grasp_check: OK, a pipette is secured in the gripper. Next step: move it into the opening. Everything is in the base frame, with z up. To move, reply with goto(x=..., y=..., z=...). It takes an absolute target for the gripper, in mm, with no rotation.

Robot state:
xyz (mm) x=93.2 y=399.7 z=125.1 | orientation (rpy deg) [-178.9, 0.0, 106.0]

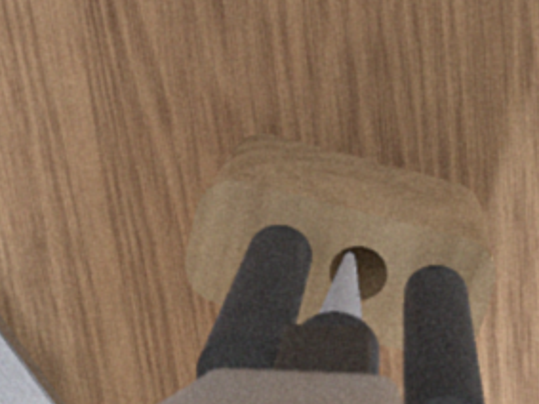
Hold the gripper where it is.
goto(x=93.2, y=399.7, z=125.1)
